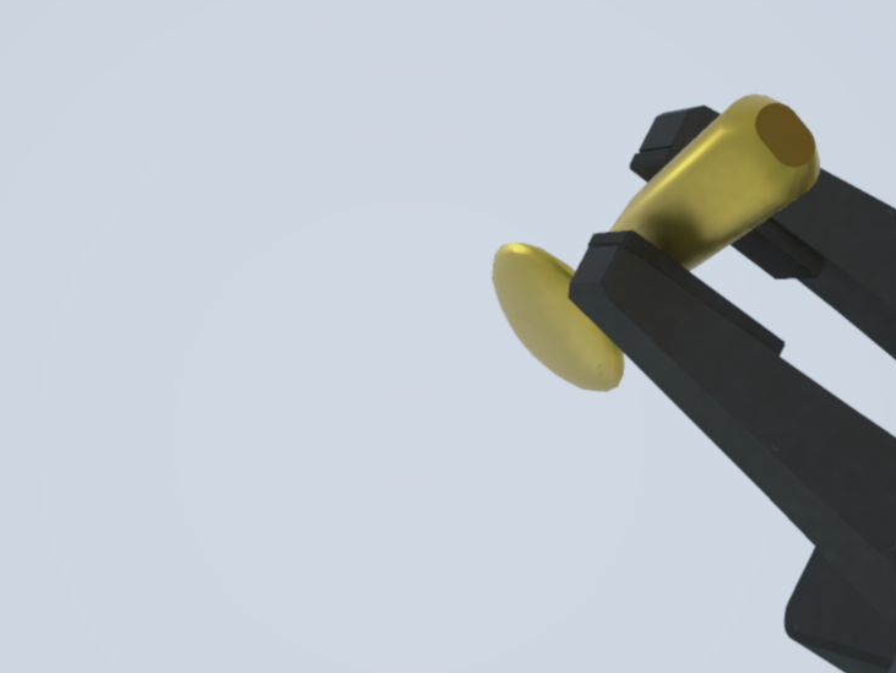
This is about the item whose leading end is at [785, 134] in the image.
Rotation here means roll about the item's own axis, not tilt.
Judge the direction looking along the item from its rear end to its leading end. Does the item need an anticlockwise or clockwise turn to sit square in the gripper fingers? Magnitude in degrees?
clockwise, 22.5°
